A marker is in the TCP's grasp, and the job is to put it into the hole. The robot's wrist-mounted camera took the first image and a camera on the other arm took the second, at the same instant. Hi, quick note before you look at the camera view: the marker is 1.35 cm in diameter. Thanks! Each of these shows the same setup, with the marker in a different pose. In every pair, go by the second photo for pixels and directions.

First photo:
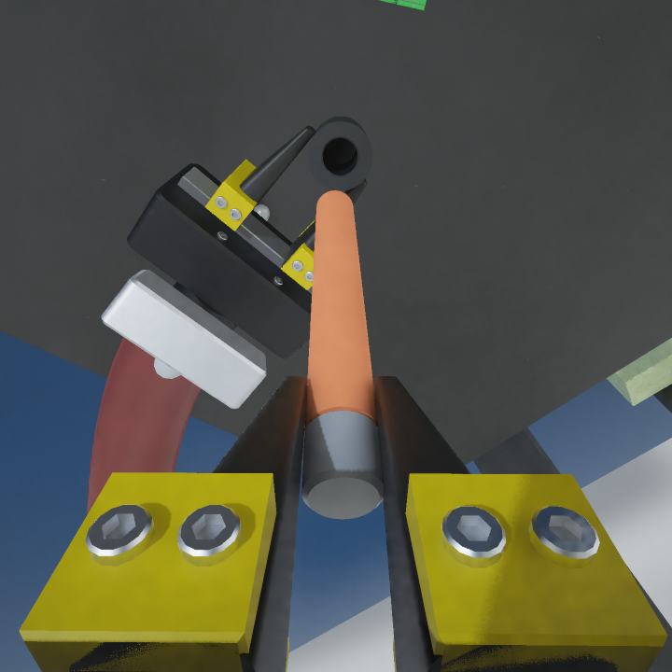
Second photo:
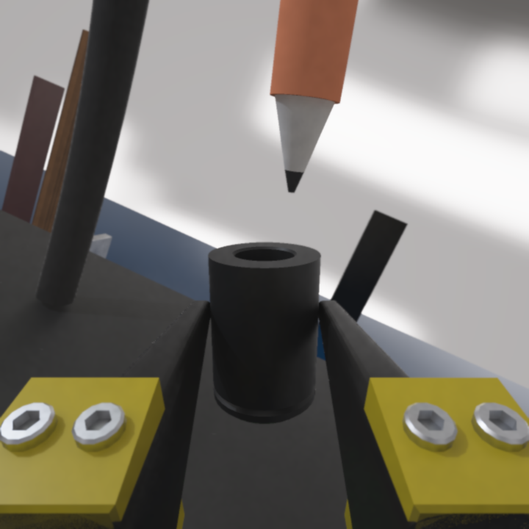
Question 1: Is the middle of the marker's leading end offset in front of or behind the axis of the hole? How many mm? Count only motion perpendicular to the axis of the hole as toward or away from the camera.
9.4 mm in front

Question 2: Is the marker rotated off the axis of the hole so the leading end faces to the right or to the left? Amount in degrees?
7° left

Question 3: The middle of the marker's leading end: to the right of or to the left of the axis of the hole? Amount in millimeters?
5.9 mm right
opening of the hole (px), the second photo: (264, 253)

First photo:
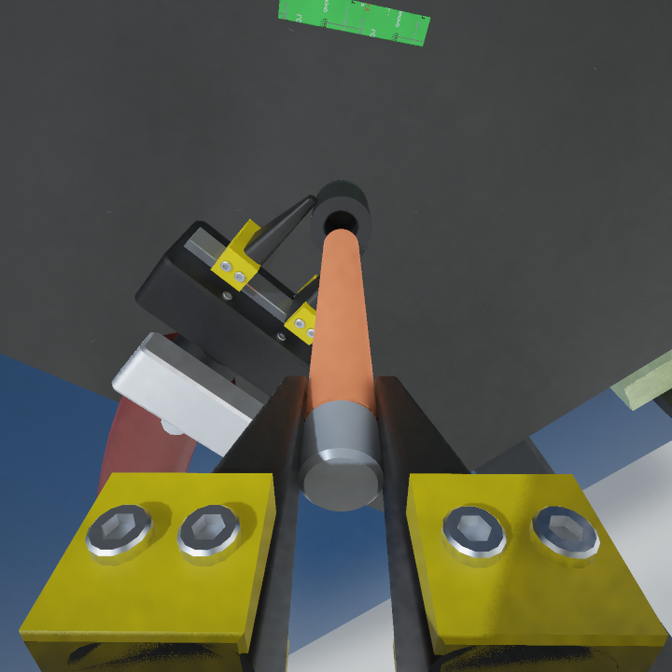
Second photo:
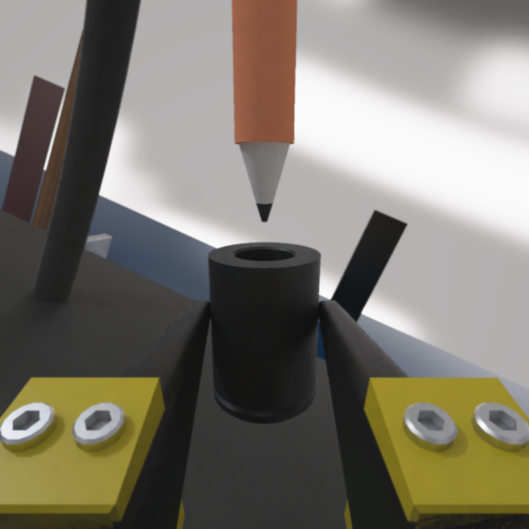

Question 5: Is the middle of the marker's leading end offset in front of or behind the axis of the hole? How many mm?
0.0 mm

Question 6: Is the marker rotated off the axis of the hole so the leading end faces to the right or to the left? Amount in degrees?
0°

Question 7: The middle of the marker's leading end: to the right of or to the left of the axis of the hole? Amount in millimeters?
0.0 mm
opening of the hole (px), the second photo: (264, 253)

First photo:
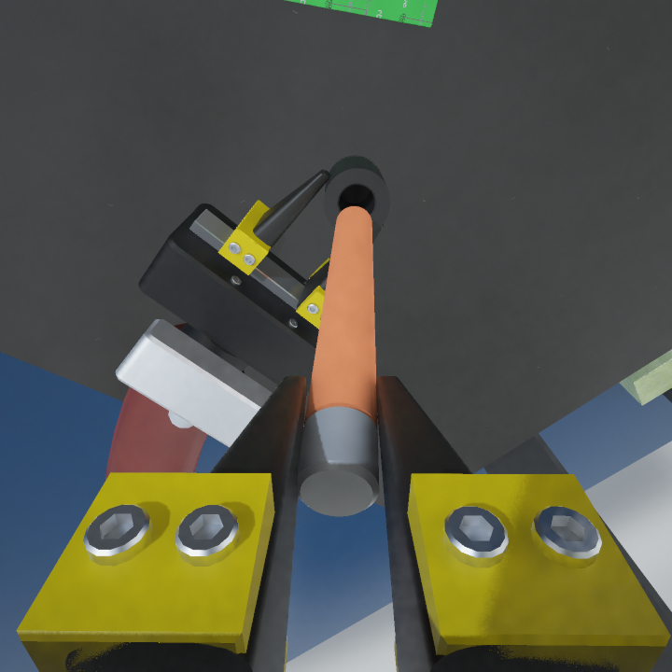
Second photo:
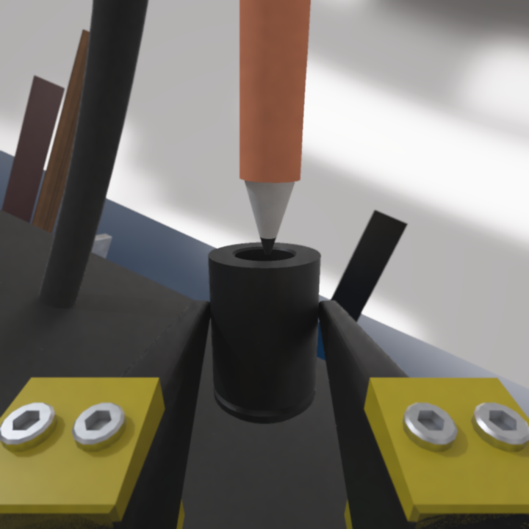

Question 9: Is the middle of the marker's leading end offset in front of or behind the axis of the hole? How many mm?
2.0 mm in front

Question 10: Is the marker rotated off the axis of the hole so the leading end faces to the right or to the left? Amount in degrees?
1° left

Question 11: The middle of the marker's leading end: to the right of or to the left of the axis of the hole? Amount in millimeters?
0.7 mm right
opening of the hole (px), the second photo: (264, 253)
